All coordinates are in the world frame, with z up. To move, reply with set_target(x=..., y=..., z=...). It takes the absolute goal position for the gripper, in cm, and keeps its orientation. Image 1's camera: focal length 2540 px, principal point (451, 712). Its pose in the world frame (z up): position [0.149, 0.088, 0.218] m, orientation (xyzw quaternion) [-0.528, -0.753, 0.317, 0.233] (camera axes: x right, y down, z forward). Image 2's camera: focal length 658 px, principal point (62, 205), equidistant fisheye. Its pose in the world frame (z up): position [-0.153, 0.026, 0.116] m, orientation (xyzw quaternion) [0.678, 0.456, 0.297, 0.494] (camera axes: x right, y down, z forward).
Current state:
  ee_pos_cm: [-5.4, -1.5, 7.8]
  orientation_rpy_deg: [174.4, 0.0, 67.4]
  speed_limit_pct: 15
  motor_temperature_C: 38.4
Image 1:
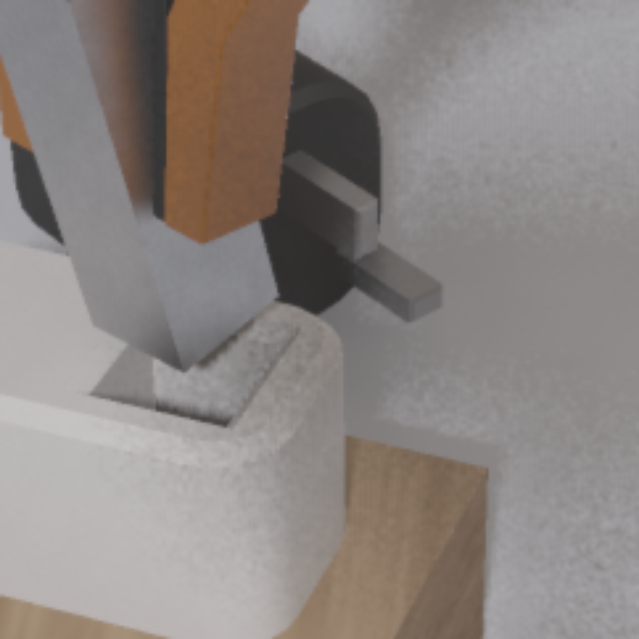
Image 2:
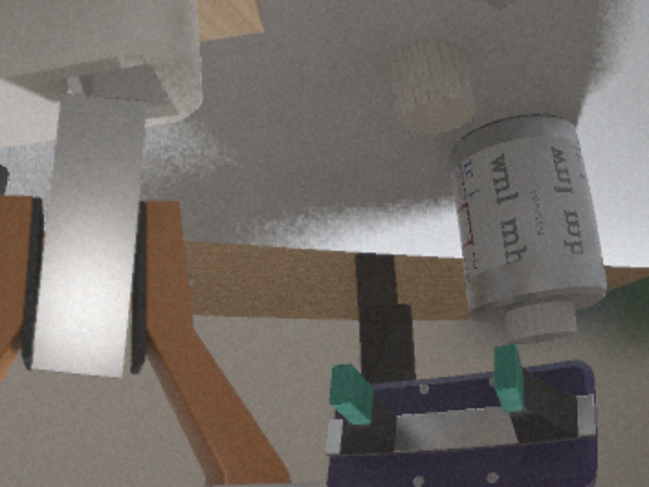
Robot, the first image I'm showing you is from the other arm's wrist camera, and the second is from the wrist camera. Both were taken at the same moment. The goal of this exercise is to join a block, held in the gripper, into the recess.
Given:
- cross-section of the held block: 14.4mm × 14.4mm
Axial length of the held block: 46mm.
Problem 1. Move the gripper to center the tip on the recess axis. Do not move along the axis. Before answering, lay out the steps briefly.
Now at [-5.4, -1.5, 7.8]
Move by [0.3, 0.1, 0.0]
x: -5.4 + 0.3 = -5.1
y: -1.5 + 0.1 = -1.4
z: 7.8 + 0.0 = 7.8
Answer: set_target(x=-5.1, y=-1.4, z=7.8)
